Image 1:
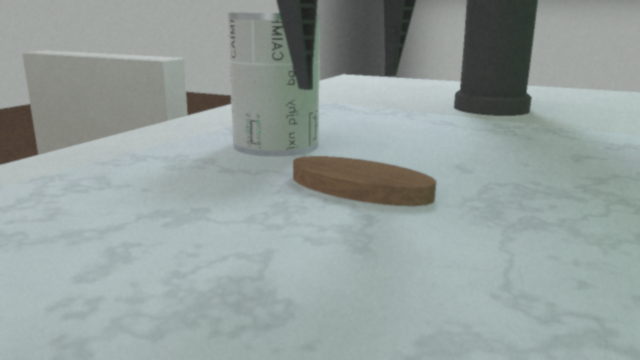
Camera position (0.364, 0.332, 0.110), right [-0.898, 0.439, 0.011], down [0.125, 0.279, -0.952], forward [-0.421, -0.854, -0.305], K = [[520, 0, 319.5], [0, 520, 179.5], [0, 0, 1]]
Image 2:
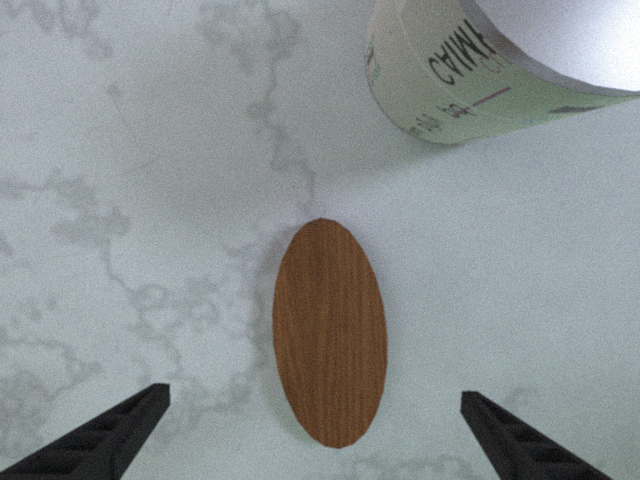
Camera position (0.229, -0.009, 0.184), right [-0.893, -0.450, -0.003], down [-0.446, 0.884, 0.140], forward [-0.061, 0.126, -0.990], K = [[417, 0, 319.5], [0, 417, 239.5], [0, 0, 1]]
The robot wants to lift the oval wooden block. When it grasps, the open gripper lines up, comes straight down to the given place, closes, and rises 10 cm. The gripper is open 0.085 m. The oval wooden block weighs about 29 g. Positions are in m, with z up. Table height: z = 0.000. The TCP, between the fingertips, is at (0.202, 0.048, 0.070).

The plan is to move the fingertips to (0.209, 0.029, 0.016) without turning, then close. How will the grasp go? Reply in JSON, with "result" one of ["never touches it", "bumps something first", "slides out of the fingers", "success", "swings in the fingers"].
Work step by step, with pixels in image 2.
Open fingertips: (221, 283) and (426, 289)
Their height above the table: 0.016 m
Way in: clear.
Between the pads: nothing. They close 0.004 m short of it.
Answer: {"result": "never touches it"}

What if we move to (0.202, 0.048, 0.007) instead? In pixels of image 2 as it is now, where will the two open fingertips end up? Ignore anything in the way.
(221, 322) and (413, 327)

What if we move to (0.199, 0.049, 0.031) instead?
(212, 349) and (433, 355)
